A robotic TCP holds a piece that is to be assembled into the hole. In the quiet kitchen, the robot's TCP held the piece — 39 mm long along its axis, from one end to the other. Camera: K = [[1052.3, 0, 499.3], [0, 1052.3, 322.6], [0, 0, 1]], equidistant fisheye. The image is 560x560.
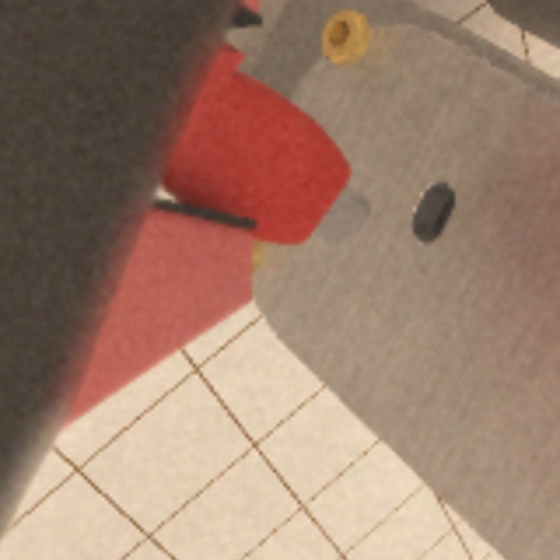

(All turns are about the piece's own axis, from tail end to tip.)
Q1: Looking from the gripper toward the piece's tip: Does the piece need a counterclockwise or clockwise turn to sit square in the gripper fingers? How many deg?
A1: counterclockwise, 33.2 deg
